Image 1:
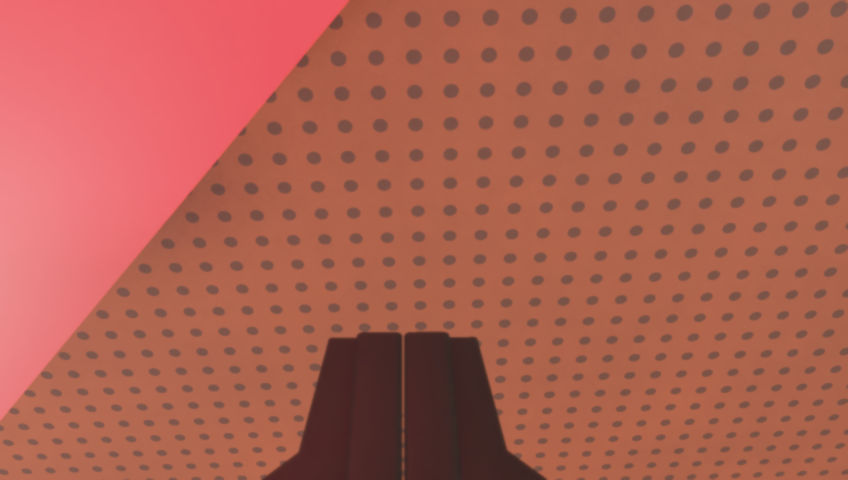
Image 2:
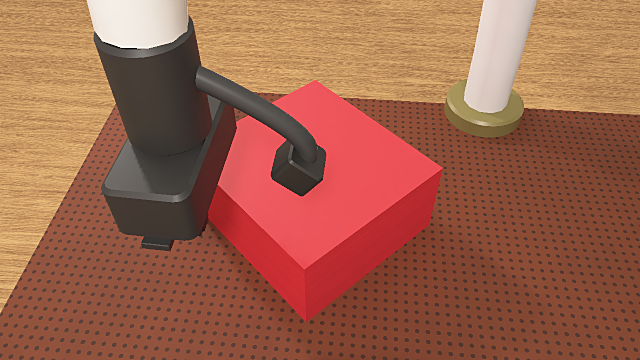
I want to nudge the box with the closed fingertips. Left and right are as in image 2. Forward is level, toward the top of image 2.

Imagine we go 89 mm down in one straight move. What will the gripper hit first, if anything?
The box
